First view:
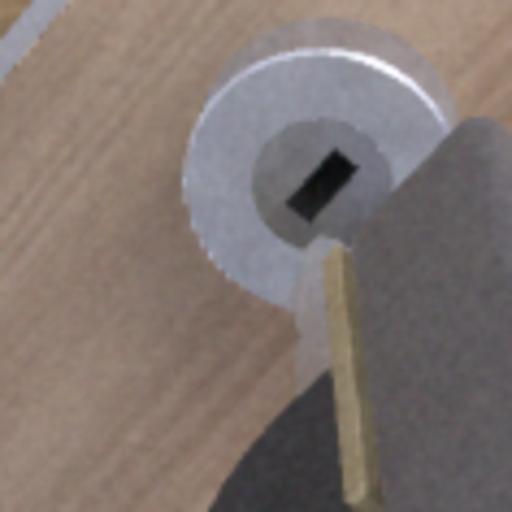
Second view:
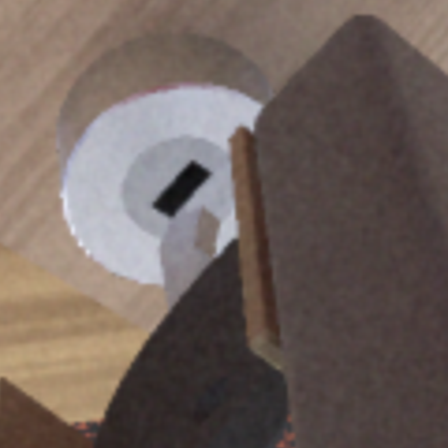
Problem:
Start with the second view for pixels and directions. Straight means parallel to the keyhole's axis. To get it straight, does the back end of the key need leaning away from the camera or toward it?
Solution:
Away from the camera
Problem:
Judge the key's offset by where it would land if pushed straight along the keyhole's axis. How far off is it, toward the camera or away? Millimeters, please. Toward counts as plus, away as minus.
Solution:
+2.5 mm
